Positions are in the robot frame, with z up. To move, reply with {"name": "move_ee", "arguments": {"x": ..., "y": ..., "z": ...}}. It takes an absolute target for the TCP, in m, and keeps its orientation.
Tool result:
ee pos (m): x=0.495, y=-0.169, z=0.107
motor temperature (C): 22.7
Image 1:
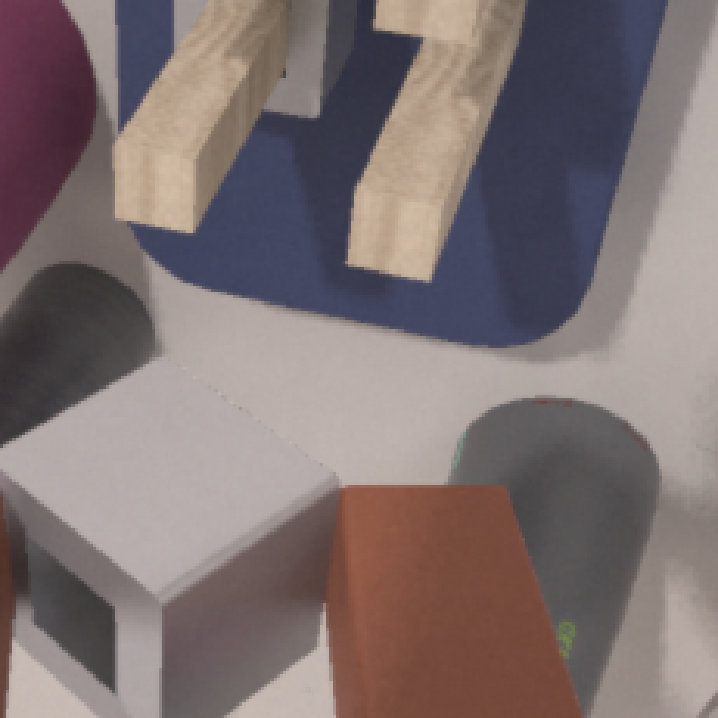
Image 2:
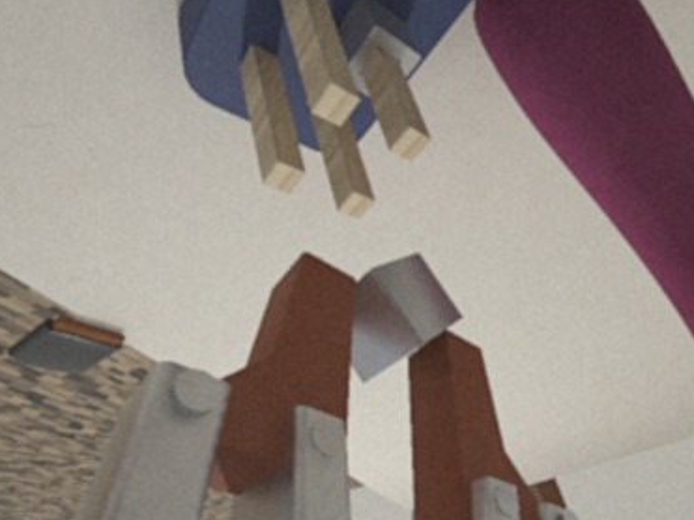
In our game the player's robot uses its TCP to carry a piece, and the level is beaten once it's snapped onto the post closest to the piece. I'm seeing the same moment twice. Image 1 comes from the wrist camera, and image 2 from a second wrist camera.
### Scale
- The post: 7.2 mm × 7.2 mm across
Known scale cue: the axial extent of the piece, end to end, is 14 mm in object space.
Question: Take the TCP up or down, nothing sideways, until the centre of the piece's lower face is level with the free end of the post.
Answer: {"name": "move_ee", "arguments": {"x": 0.495, "y": -0.169, "z": 0.068}}
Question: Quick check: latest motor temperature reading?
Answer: 22.7 C
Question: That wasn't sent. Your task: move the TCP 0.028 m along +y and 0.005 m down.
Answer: {"name": "move_ee", "arguments": {"x": 0.495, "y": -0.141, "z": 0.102}}
